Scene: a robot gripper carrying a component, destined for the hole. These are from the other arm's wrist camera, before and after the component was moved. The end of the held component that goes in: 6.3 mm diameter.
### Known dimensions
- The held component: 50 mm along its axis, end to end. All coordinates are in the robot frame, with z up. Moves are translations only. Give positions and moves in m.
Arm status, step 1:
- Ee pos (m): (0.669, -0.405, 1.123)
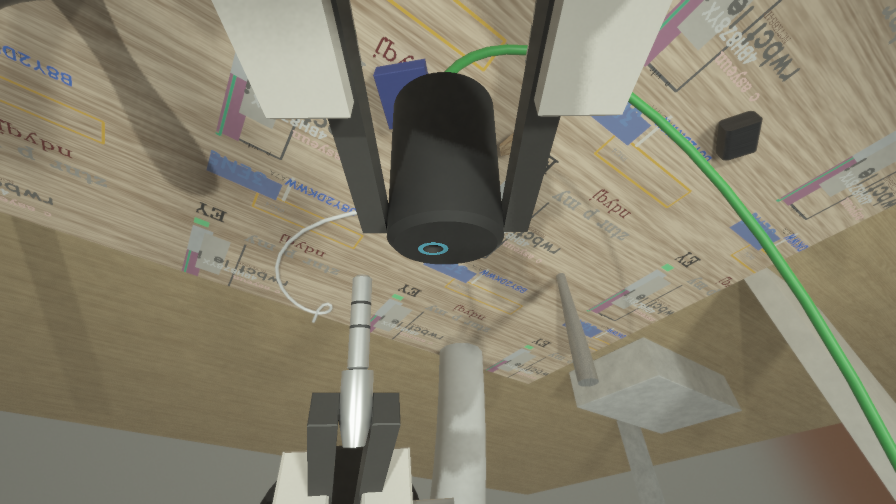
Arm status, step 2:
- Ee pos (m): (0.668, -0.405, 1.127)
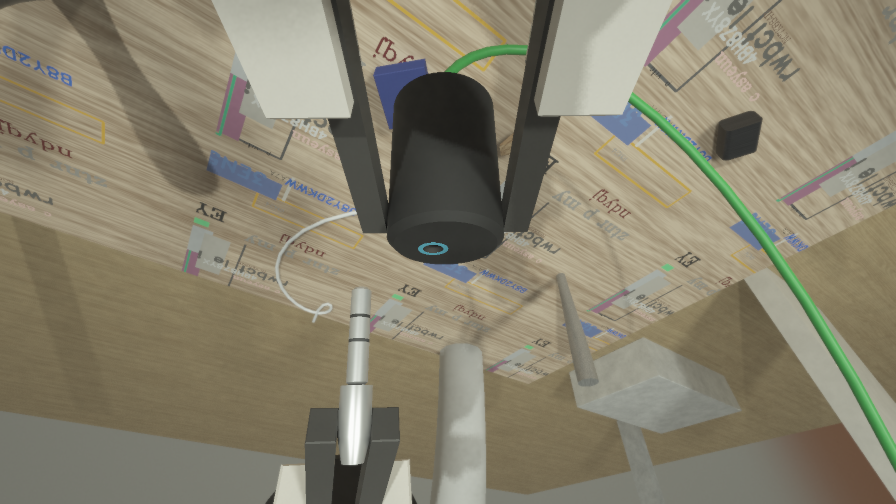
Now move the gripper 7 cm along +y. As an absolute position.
(0.668, -0.335, 1.127)
